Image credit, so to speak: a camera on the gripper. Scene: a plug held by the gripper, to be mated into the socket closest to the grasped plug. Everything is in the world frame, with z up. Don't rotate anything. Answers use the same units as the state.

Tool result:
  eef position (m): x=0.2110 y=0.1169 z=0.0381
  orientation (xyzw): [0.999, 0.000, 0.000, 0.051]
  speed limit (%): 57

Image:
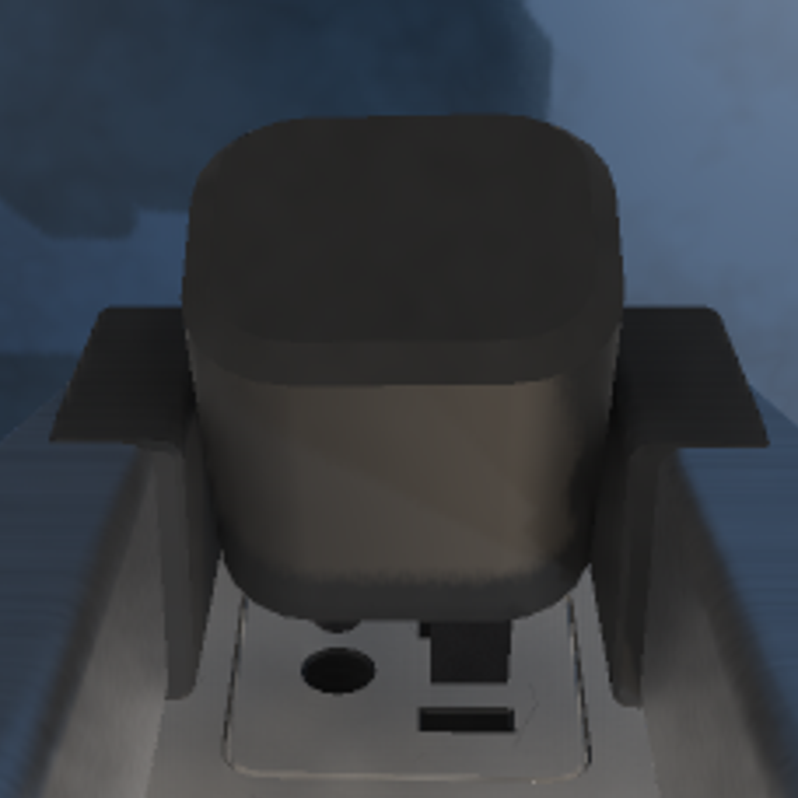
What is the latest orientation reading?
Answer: [0.999, 0.000, 0.000, 0.051]
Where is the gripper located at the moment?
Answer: x=0.2110 y=0.1169 z=0.0381
